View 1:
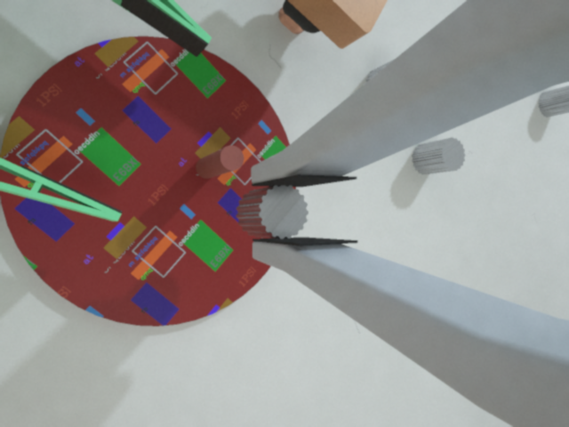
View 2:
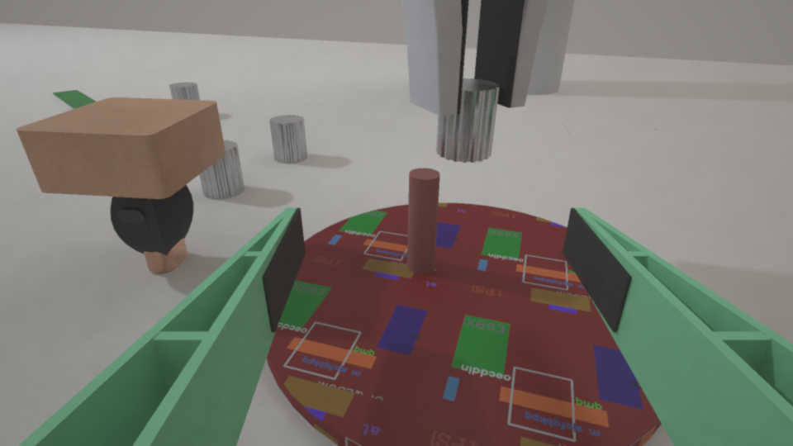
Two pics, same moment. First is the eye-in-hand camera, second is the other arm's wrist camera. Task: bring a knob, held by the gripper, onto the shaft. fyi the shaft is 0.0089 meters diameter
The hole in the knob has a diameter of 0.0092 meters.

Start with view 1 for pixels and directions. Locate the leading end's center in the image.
(258, 213)
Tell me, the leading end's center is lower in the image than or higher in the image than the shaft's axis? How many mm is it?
Lower, 21.3 mm
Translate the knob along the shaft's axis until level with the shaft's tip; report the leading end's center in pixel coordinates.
(258, 213)
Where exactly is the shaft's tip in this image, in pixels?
(232, 157)
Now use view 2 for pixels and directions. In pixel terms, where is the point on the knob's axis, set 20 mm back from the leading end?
(469, 89)
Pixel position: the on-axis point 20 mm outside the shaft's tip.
(427, 103)
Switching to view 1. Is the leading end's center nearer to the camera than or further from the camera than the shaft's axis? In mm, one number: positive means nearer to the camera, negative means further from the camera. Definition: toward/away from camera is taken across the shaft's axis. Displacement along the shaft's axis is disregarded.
-5.6
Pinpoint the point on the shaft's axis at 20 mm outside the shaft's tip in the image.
(254, 149)
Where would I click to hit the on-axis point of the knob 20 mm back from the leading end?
(282, 211)
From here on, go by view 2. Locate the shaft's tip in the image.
(424, 173)
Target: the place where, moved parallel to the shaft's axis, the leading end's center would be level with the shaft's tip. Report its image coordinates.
(463, 153)
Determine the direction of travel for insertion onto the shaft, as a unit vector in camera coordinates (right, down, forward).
[-0.01, 0.88, 0.47]
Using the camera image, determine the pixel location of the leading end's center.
(463, 152)
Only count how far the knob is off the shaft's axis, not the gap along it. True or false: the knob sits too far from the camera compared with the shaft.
True
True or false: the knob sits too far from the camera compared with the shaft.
True
